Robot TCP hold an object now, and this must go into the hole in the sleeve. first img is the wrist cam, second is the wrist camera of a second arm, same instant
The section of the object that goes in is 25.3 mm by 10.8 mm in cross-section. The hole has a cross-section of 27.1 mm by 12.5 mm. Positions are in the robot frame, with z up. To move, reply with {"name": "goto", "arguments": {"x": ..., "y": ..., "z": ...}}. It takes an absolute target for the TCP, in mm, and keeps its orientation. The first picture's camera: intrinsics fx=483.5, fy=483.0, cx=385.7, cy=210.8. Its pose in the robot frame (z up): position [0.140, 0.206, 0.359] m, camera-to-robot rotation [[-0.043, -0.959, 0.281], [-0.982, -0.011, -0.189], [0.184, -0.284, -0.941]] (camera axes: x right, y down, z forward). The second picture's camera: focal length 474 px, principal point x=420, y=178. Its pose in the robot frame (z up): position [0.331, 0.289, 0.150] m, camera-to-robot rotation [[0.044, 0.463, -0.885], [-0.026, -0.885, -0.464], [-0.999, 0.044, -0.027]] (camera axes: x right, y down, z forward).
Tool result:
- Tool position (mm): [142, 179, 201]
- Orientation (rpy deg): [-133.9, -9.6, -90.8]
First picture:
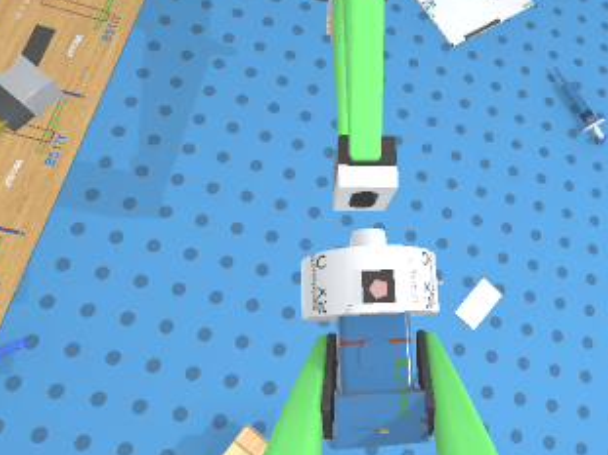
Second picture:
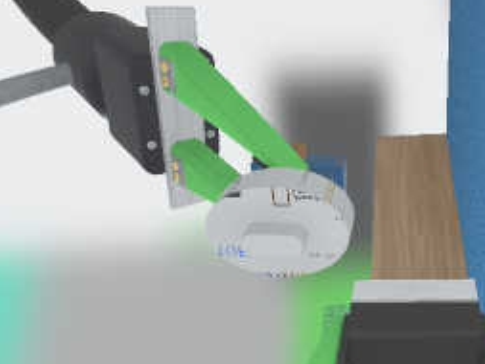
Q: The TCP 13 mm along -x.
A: {"name": "goto", "arguments": {"x": 129, "y": 179, "z": 201}}
